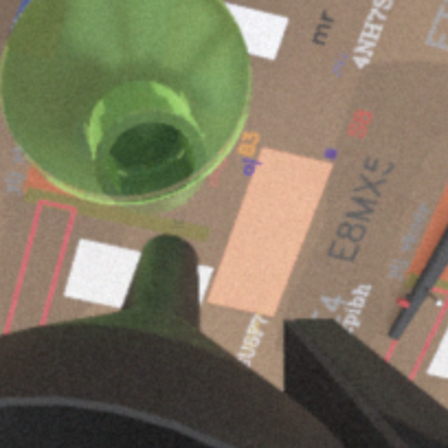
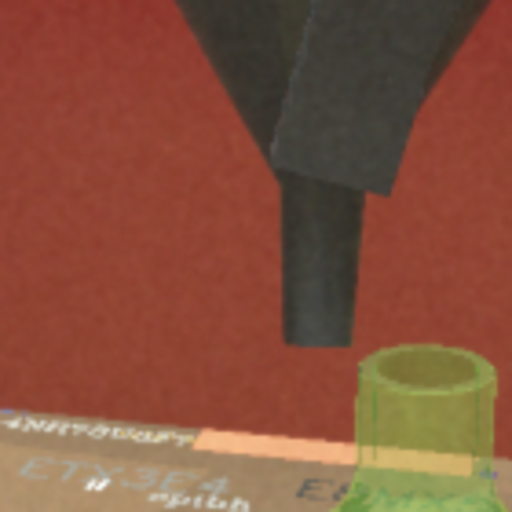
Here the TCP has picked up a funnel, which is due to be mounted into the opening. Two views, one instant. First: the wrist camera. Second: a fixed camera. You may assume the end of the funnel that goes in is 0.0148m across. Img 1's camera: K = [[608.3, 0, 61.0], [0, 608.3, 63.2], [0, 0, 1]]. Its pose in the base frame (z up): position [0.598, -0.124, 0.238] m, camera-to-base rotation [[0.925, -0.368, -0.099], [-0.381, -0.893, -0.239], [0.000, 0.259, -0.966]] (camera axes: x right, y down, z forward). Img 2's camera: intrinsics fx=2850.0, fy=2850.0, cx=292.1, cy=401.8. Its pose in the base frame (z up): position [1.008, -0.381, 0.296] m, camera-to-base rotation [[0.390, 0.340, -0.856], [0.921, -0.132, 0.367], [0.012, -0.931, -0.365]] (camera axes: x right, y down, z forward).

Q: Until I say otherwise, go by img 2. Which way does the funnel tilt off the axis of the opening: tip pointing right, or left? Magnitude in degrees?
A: 0.8° left
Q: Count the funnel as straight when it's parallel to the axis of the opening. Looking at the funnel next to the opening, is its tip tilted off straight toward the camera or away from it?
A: Its tip is tilted off toward the camera.
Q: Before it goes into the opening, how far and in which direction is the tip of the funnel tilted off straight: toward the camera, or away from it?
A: 14.7° toward the camera
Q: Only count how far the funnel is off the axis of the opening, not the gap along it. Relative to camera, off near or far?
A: Near
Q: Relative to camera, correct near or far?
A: Far
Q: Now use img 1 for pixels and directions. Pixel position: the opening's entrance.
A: (151, 163)
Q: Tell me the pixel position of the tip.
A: (169, 260)
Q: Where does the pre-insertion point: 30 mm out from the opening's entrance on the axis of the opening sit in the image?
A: (178, 242)
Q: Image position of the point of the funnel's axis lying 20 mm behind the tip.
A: (159, 321)
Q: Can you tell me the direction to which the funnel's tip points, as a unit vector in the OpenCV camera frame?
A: [0.25, -0.23, 0.94]
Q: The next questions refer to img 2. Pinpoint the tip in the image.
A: (317, 344)
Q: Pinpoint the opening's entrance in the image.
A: (426, 368)
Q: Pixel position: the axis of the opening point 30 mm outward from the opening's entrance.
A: (432, 201)
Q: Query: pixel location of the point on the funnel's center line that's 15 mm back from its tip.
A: (320, 256)
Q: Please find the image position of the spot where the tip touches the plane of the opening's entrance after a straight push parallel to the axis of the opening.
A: (316, 374)
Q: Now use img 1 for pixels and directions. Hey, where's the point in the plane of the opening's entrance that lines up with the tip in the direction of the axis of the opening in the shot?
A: (164, 245)
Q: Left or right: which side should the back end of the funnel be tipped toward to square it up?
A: Right
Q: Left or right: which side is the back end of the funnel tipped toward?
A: Left
